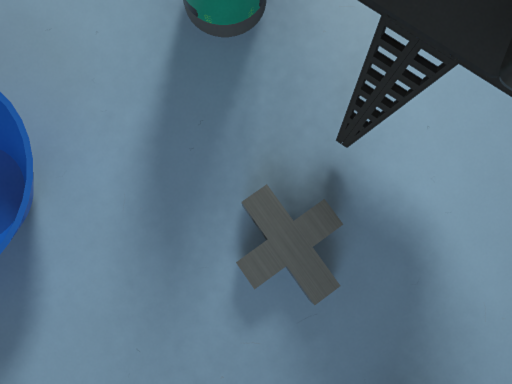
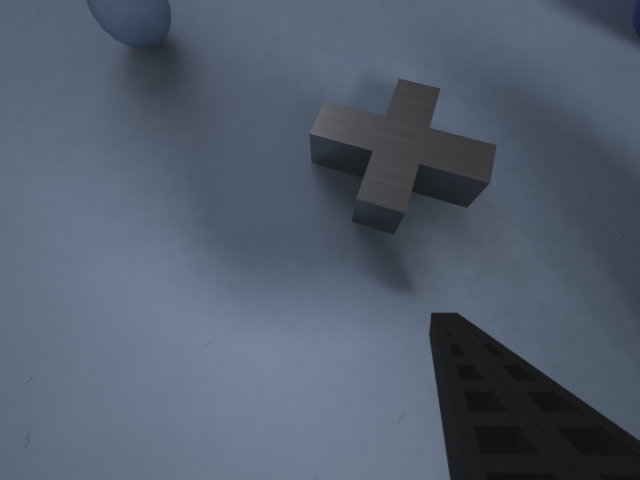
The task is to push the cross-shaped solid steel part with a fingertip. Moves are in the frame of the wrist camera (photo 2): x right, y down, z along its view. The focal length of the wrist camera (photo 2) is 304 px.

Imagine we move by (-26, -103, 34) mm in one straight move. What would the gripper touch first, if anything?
The cross-shaped solid steel part

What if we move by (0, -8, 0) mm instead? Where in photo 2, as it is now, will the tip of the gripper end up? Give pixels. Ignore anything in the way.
(443, 301)

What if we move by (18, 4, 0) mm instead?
(493, 335)
